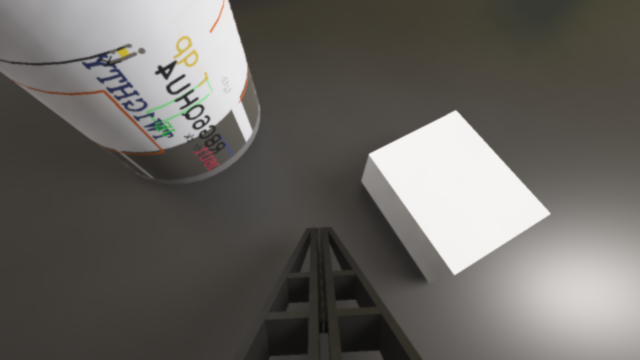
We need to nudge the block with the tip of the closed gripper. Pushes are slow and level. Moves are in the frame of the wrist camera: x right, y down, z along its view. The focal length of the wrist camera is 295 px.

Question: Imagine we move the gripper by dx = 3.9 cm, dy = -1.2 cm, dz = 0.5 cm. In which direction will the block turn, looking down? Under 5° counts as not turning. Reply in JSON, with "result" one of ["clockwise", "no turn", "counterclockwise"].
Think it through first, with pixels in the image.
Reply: The push goes from [319, 232] to [417, 199].
In the image, it goes mostly right.
The center of mass is at [442, 195]. Projected to the push's height, it's at [445, 191].
The push's line passes through the center of mass.
Pushing right, through the center of mass, slides it with almost no turn.
Answer: {"result": "no turn"}

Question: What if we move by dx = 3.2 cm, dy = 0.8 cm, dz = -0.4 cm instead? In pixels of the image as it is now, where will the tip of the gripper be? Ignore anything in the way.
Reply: [407, 255]
